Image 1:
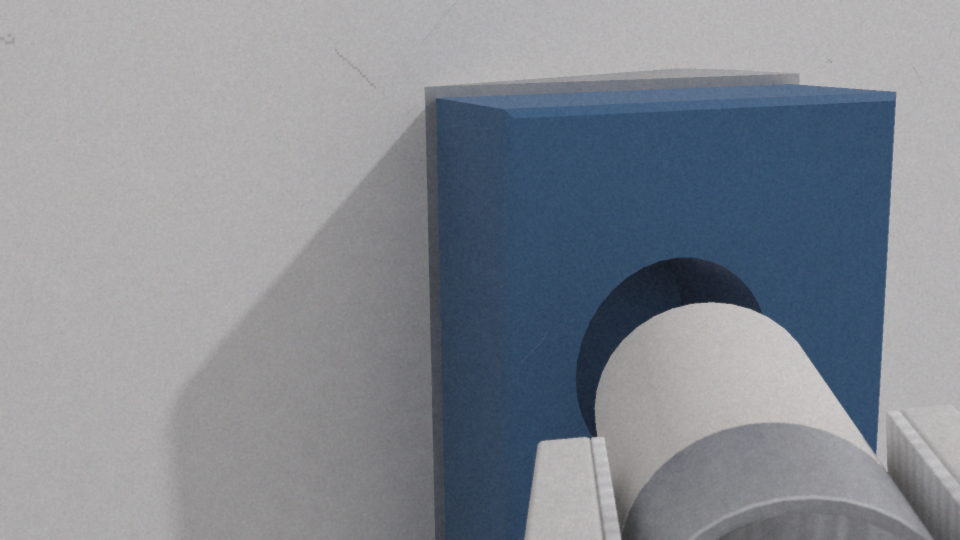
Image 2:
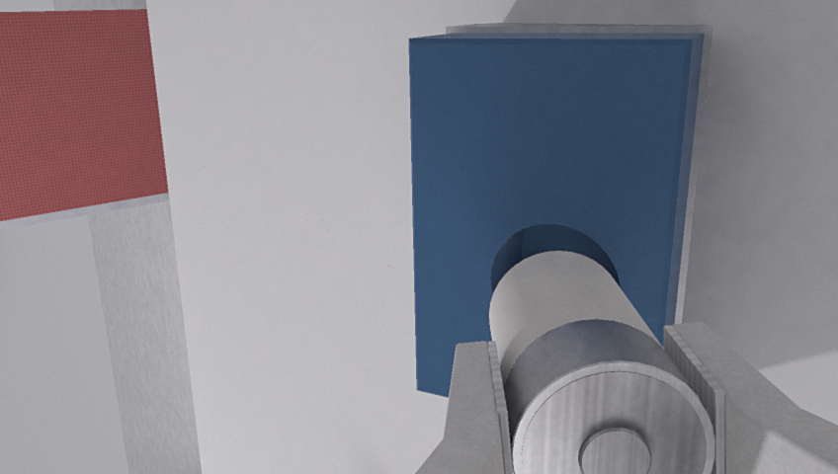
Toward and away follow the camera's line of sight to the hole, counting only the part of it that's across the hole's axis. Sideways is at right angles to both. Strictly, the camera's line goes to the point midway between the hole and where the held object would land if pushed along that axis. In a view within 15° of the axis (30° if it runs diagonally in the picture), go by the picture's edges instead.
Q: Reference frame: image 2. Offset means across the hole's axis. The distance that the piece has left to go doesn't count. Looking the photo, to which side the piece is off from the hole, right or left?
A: Right
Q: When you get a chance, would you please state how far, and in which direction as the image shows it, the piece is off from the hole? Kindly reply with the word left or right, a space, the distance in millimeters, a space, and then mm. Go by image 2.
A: right 4 mm
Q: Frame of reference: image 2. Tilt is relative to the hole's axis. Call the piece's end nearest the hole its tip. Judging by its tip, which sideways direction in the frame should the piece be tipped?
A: Right
